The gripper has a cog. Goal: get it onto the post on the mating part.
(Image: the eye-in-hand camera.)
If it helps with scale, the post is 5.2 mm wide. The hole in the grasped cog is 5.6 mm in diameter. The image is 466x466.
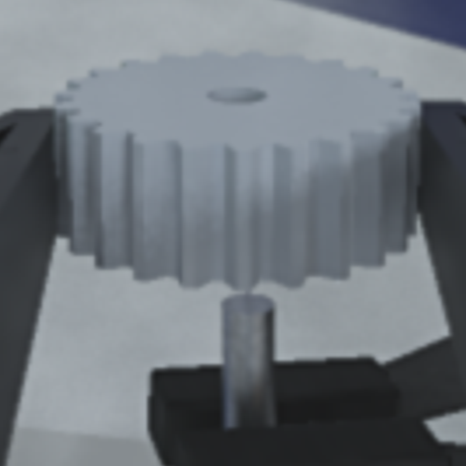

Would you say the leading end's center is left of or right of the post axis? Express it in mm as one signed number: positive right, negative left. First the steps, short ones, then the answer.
Leading end at [236, 222], post at [248, 303]
Gap along the axis ≈ 8.4 mm
Pushed straight on, it lands at [236, 305]
Its miss has a component of 11.4 px left
Scale that way ≈ 10.48 px/mm
Offset = 11.4 / 10.48 = 1.1 mm
So: -1.1
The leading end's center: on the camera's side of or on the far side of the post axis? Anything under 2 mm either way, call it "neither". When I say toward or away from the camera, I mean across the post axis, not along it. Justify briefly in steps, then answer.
Leading end at [236, 222], post at [248, 303]
Gap along the axis ≈ 8.4 mm
Pushed straight on, it lands at [236, 305]
Its miss has a component of 1.7 px towards the camera
Scale that way ≈ 4.09 px/mm
Offset = 1.7 / 4.09 = 0.4 mm
So: neither
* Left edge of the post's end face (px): [221, 303]
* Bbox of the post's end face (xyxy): [221, 293, 275, 314]
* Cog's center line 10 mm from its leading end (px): [236, 120]
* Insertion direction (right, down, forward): [0.01, 0.98, 0.21]
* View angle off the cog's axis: 70°
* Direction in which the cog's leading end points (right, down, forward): [-0.01, 0.98, 0.21]
